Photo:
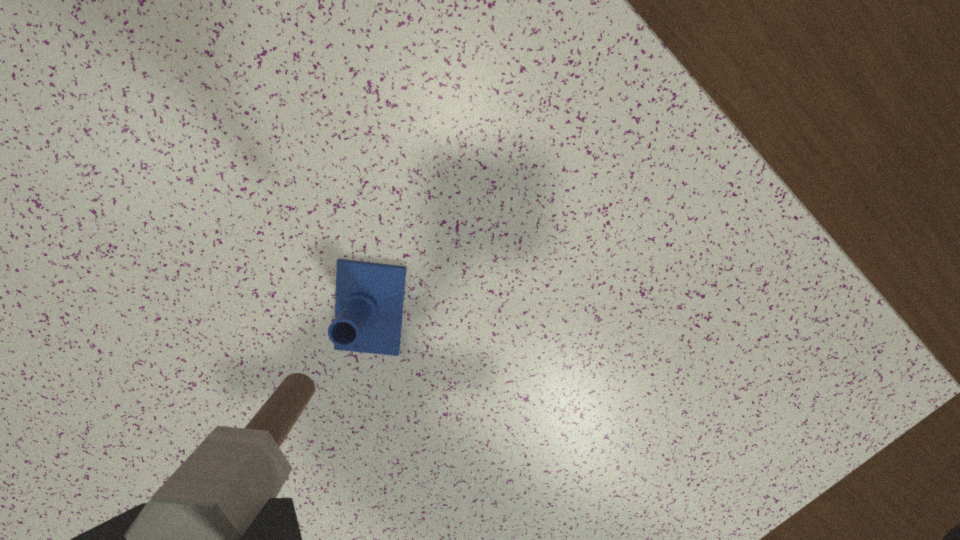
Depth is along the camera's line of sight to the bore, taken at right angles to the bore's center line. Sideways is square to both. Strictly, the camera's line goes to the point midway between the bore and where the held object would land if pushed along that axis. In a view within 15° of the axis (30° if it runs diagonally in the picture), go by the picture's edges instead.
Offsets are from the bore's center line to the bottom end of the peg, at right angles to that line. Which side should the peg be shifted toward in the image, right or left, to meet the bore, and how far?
Right, 2 mm
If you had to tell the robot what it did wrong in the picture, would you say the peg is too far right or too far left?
I'd say it's too far left.
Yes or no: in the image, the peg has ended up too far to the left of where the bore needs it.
Yes
